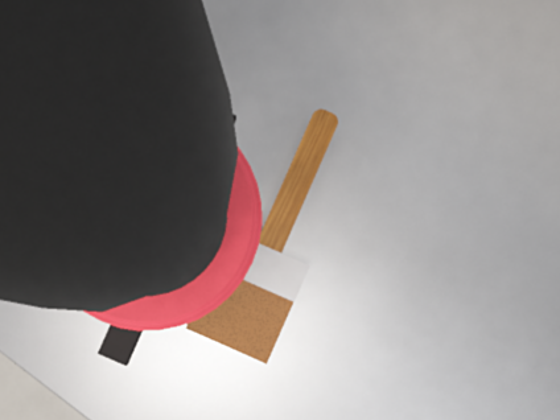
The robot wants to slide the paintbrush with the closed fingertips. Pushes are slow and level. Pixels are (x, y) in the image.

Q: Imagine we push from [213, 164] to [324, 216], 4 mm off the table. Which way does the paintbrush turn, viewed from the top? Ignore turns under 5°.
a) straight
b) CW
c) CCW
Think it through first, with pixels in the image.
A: In the image, it goes mostly right.
The center of mass is at [264, 257].
The push's line passes above the center of mass.
Pushing right, above the center of mass, turns it clockwise.
Answer: b
